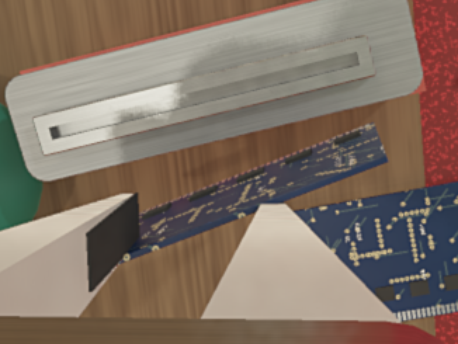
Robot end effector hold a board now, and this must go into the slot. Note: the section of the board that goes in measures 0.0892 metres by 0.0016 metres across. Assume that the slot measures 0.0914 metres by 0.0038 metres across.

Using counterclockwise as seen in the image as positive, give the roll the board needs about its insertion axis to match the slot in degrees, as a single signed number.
-8
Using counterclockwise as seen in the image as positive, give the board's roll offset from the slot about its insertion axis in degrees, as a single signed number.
8
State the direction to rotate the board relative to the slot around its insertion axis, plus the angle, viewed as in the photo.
clockwise, 8°
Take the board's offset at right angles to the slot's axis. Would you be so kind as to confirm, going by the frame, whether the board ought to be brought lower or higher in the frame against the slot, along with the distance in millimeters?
Higher, 24.1 mm
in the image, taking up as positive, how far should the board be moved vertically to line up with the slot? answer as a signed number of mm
+24.1 mm
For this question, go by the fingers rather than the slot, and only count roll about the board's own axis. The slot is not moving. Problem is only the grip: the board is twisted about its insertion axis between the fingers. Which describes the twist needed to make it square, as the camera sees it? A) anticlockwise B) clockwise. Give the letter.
B
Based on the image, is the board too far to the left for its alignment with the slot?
No
